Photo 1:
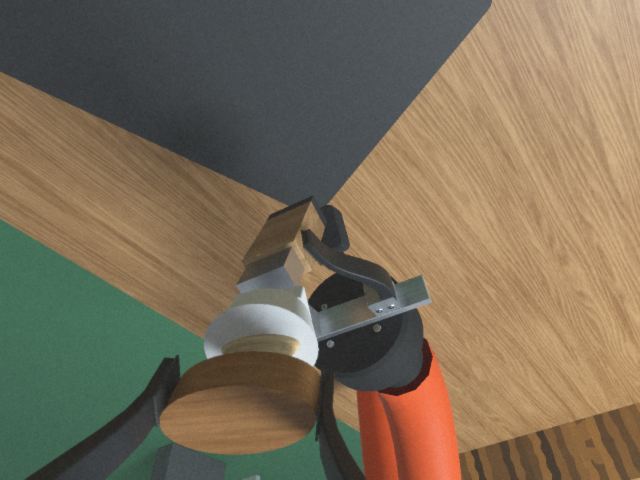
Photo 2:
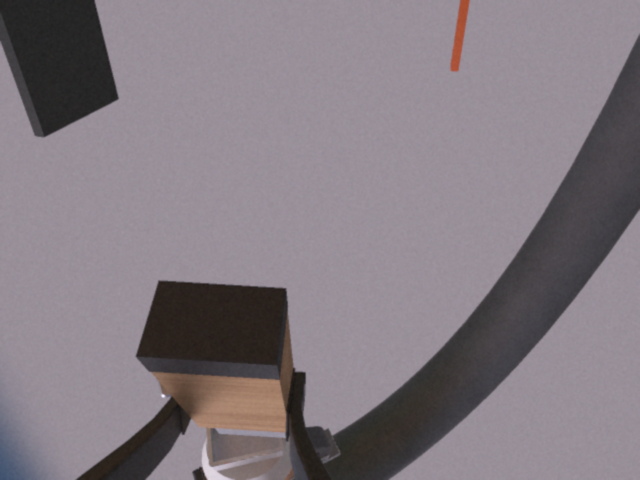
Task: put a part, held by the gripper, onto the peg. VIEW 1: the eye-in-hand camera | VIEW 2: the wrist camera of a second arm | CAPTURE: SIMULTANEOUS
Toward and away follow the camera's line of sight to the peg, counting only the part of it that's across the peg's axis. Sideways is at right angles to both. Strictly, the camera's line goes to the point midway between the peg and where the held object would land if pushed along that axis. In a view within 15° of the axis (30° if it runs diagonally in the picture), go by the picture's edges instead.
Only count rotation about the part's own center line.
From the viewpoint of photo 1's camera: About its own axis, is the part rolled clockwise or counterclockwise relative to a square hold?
counterclockwise
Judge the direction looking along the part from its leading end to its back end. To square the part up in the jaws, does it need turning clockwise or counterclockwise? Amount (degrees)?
counterclockwise, 14.2°
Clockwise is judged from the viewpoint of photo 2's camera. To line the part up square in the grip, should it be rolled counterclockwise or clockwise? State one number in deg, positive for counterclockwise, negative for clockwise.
14.2
